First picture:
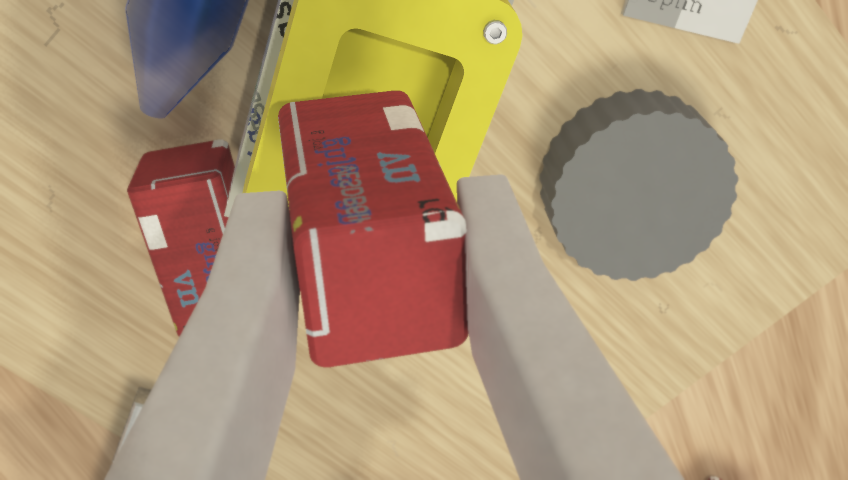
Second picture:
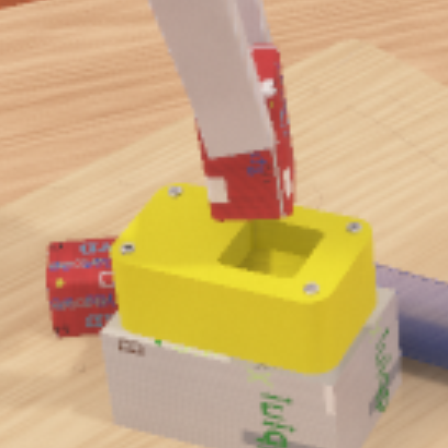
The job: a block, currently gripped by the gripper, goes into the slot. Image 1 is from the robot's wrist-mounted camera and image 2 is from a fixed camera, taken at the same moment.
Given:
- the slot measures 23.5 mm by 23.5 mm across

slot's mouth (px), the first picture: (387, 102)
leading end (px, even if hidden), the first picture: (349, 154)
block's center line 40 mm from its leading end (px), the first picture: (382, 279)
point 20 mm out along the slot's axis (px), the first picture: (393, 146)
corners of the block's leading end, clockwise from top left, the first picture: (282, 106), (404, 92), (410, 198), (296, 213)
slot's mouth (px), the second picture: (271, 247)
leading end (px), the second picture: (254, 195)
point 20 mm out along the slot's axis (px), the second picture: (265, 188)
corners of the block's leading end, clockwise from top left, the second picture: (219, 173), (293, 168), (290, 217), (214, 222)
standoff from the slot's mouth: 12.5 mm
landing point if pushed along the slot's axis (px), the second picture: (258, 231)
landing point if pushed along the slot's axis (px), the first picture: (348, 126)
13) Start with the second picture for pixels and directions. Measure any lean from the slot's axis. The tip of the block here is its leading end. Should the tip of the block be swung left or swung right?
It should be swung left.
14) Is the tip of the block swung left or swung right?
It's swung right.
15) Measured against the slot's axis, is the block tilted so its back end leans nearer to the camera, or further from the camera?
nearer
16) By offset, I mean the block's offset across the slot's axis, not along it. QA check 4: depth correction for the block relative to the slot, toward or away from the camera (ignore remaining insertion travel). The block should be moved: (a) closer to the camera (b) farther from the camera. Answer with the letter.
a
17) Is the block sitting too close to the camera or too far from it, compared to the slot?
Too far
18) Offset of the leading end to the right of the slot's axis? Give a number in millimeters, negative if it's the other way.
-3.2
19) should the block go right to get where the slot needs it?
yes
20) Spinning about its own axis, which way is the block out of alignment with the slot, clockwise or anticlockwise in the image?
It's out anticlockwise.
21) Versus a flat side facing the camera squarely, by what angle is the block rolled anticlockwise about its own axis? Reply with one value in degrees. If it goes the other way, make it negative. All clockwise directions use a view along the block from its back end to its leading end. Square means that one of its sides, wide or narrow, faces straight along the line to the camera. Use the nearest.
-8
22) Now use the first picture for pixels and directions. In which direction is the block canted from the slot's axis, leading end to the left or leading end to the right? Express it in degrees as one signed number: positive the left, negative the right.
6
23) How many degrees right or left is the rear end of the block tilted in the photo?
6° right.
